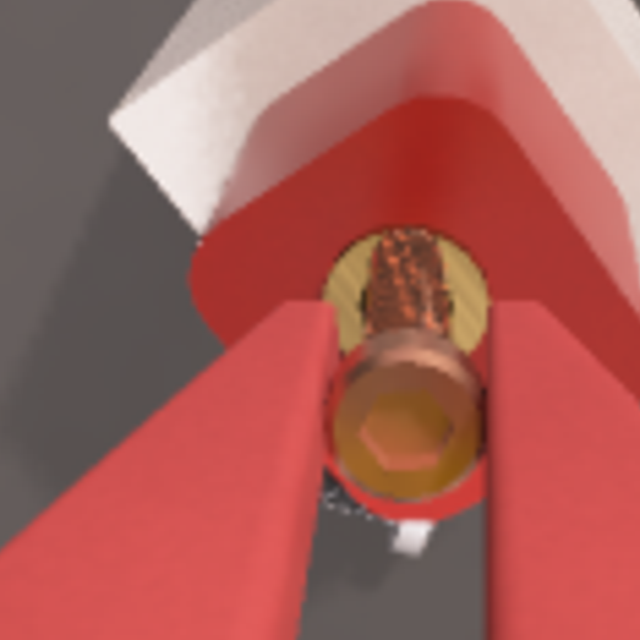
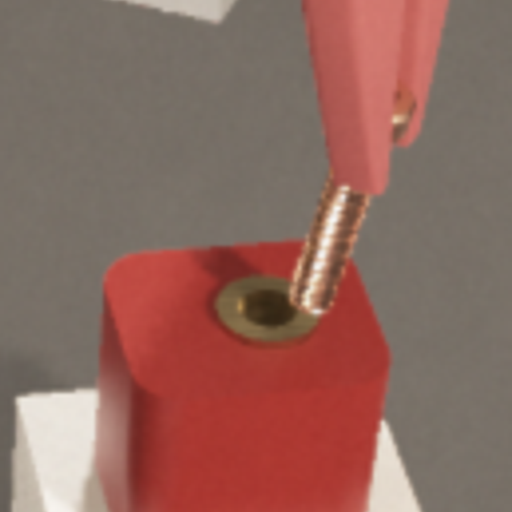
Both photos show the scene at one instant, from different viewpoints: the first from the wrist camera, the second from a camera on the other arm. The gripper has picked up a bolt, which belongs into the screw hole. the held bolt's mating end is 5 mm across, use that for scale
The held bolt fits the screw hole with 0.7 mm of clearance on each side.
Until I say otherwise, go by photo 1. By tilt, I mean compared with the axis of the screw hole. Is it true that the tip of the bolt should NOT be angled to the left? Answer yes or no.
yes
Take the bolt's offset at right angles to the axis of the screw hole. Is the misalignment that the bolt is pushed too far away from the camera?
No
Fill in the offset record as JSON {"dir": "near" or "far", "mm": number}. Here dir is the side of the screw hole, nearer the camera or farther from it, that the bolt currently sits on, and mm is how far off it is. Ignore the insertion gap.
{"dir": "near", "mm": 4.8}
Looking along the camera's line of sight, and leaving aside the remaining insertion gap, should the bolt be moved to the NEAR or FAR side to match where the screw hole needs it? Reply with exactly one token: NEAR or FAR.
FAR
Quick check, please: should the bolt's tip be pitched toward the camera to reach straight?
Yes
